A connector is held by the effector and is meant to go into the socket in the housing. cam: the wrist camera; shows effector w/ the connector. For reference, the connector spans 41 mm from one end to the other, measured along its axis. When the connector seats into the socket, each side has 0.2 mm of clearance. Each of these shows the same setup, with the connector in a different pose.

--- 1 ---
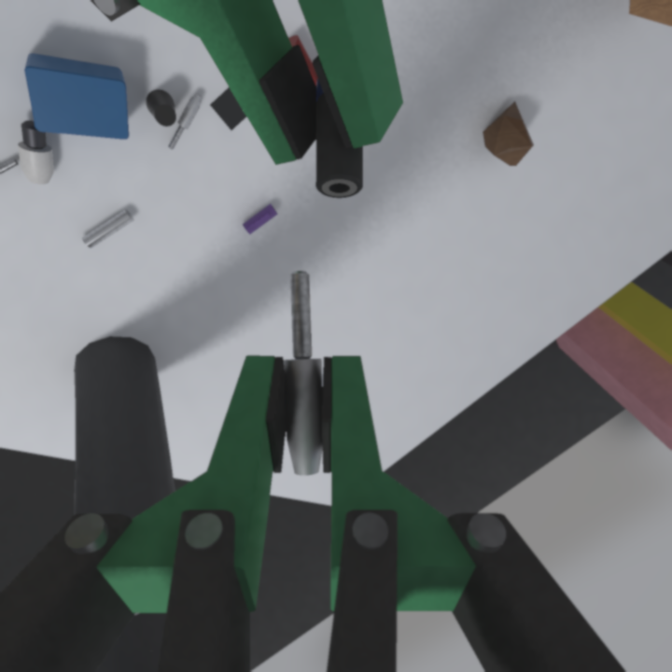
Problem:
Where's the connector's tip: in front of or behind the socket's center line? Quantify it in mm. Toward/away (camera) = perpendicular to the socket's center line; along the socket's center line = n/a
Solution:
1.9 mm behind

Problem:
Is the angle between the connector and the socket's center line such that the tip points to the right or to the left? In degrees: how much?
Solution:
2° left
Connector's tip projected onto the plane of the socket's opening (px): (300, 191)

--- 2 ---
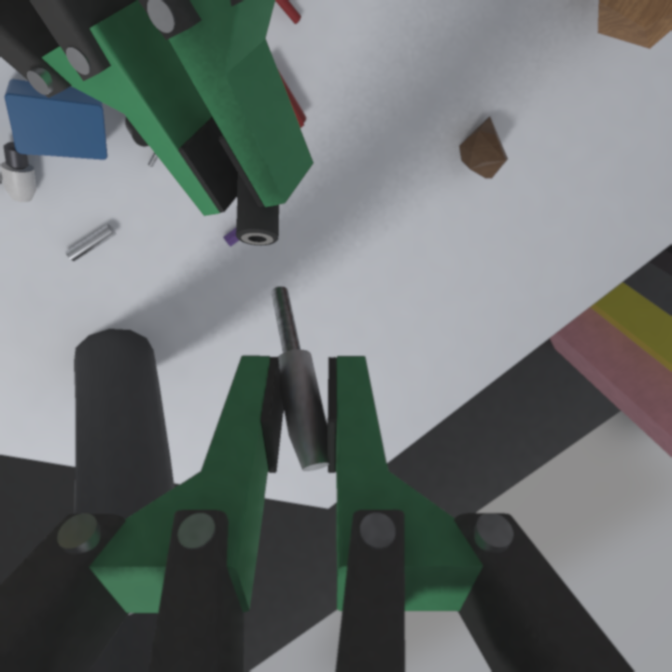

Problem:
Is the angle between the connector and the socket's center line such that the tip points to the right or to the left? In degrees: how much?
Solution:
10° left
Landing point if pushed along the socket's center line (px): (280, 239)

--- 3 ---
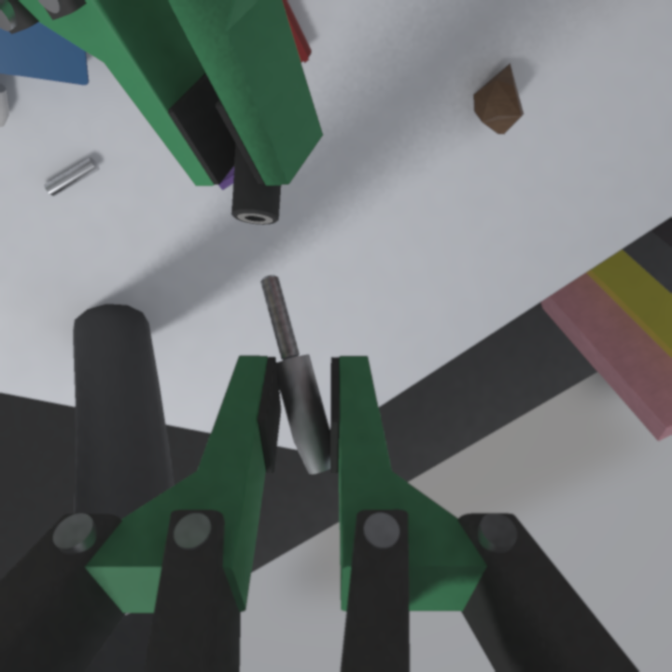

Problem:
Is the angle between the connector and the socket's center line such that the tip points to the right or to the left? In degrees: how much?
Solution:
18° left
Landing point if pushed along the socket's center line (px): (272, 220)

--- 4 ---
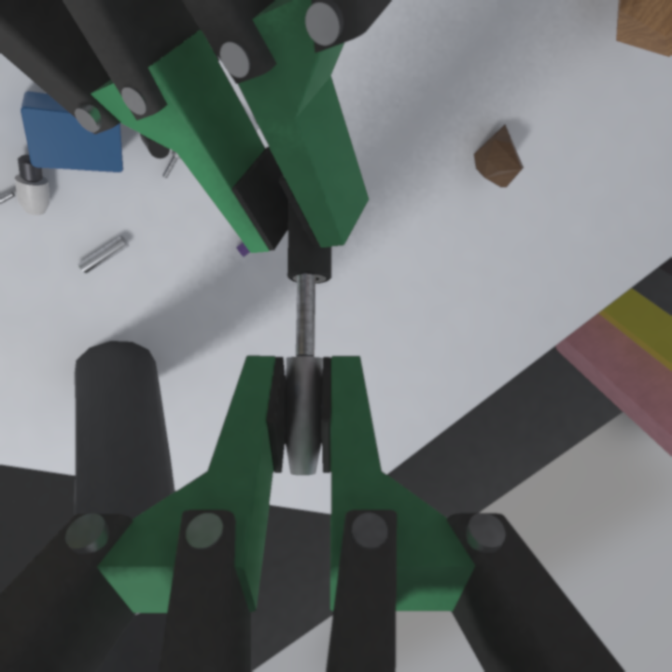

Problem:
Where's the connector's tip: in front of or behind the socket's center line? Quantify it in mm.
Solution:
4.2 mm in front

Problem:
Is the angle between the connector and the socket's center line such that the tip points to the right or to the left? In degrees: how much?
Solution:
0°
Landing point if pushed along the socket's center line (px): (306, 273)

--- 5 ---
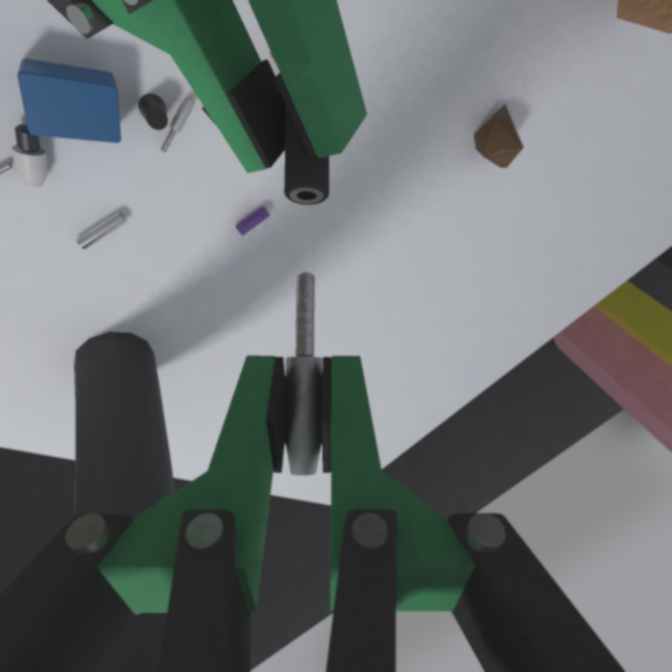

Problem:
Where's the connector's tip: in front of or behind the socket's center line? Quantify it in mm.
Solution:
0.0 mm

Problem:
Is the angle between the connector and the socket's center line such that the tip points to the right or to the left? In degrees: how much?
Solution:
0°
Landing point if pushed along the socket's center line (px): (306, 195)

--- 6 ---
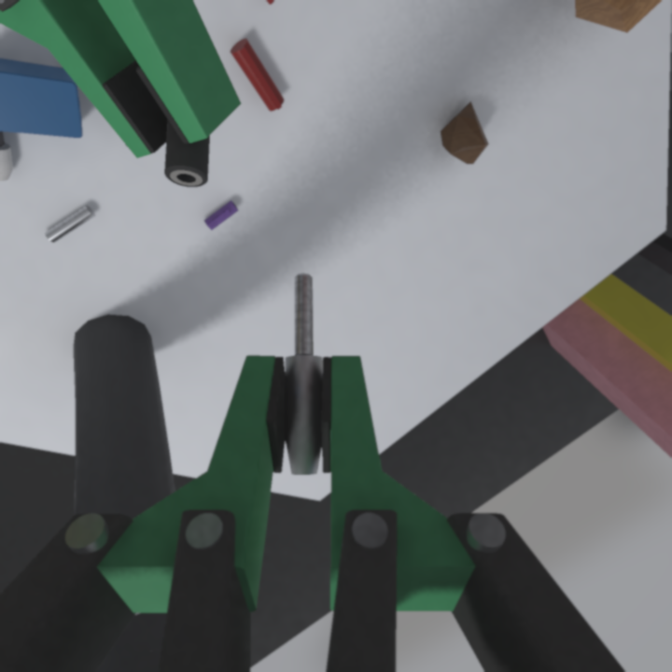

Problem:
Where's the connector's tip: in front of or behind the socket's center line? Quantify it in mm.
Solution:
12.9 mm in front

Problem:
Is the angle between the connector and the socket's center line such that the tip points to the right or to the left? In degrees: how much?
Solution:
1° left
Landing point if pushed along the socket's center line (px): (304, 163)

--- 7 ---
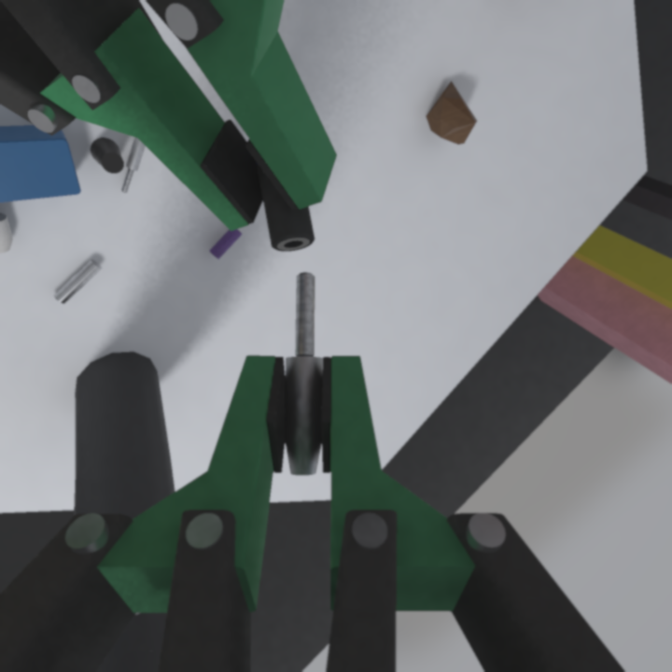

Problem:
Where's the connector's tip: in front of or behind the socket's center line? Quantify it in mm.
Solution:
3.6 mm in front

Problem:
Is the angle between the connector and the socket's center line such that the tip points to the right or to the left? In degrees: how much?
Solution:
11° right
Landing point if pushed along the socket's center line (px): (298, 237)

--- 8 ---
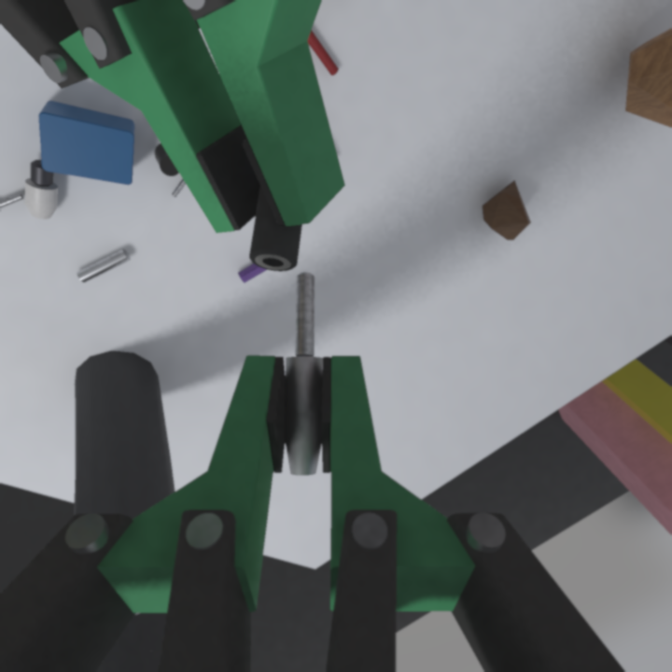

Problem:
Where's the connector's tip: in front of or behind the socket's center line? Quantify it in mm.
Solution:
2.7 mm behind

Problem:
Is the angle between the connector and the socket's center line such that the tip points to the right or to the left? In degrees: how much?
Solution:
6° left
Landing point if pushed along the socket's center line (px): (305, 272)
